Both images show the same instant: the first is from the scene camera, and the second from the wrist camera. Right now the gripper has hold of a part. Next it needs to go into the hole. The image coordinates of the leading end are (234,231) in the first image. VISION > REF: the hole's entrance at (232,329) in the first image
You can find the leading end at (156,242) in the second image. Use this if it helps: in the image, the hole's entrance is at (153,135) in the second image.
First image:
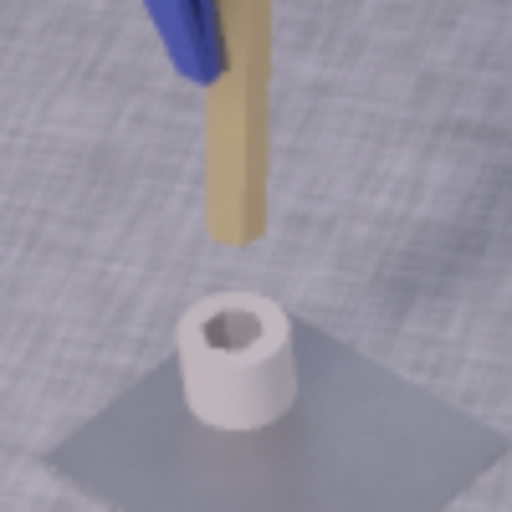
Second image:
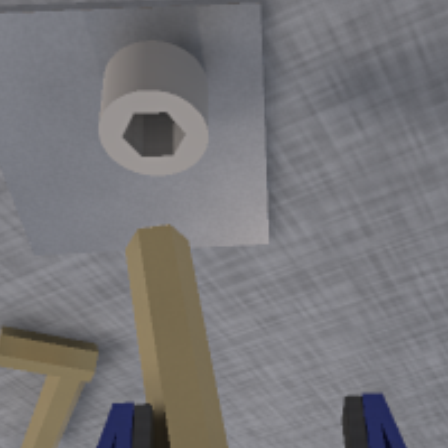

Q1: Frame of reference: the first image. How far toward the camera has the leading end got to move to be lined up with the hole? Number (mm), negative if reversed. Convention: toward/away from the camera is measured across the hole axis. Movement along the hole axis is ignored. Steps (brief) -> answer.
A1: The first image: leading end at (234,231), hole at (232,329)
The second image: leading end at (156,242), hole at (153,135)
Let g be the gap along the axis, d the offset away from the first image's camera, and s the offset to the right in the first image
s ≈ 2.6 mm
In the first image it looks 14.4 mm out along the axis: 0.76 g + 0.65 d = 14.4
In the second image it looks 16.0 mm out along the axis: 0.65 g - 0.65 d + 0.39 s = 16.0
Solving: g = 20.8 mm, d = -2.2 mm
Answer: -2.2

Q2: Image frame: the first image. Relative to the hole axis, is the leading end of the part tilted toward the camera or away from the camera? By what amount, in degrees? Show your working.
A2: If it were straight, the part would be seen about 51° from end-on
It's seen about 55° from end-on
Its back end leans 55 - 51 = 4° away from the camera, so its leading end points toward the camera
Answer: toward, 4 degrees

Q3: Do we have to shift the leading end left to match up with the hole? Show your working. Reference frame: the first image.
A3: Leading end at (234,231), hole at (232,329)
Gap along the axis ≈ 20.9 mm
Pushed straight in, it lands at (250,336)
Its miss has a component of 16.3 px right
Scale that way ≈ 6.27 px/mm
Offset = 16.3 / 6.27 = 2.6 mm
Answer: yes

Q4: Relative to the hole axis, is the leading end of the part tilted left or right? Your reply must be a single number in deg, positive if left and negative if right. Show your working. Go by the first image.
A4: Leading end at (234,231)
30 mm back along its center line: (237,56)
If it were straight, that would be at (210,66)
The difference has a component of 28.2 px right
At about 6.83 px/mm, that's 28.2 / 6.83 = 4.1 mm
Its back end leans asin(4.1 / 30) = 8° that way, so its leading end points left
Answer: 8

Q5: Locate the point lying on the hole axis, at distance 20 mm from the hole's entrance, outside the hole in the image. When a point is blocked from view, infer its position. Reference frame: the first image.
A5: (217,229)

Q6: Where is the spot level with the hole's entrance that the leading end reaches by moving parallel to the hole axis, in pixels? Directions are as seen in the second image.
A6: (160,150)

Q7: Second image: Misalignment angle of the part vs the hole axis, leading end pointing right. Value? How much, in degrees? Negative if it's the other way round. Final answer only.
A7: -9

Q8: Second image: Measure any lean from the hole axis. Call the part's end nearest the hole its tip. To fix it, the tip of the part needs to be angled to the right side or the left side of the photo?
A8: It needs to be angled to the right side.
